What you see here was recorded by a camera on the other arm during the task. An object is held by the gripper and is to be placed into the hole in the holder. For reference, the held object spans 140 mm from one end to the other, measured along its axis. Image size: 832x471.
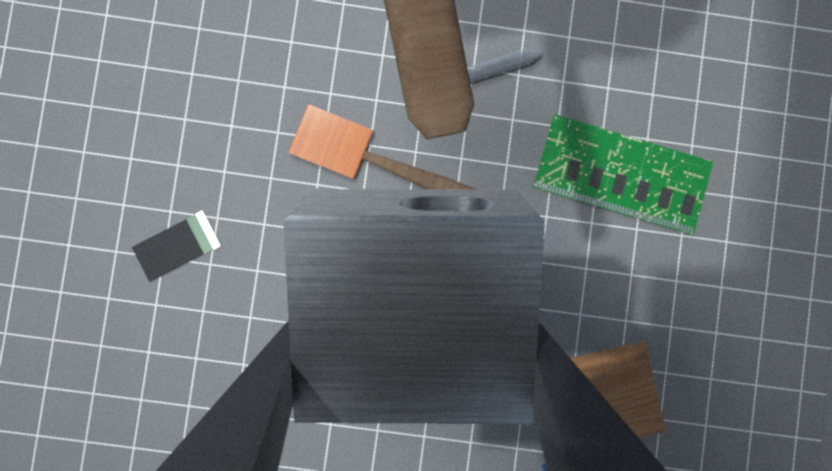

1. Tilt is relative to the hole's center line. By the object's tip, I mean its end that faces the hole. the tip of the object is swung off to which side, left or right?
right
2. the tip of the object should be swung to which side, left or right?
left
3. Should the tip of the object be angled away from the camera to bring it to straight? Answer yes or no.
yes
